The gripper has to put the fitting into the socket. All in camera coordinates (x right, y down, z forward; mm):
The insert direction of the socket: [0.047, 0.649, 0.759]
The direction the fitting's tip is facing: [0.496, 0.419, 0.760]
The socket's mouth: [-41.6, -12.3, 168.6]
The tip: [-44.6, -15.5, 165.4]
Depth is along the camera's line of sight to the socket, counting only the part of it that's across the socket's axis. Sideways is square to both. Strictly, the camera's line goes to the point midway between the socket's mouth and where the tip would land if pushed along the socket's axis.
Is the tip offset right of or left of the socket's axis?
left
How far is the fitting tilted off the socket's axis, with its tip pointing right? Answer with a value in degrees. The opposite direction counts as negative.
29
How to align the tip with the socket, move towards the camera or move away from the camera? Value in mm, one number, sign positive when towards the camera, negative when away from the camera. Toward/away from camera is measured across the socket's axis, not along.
1
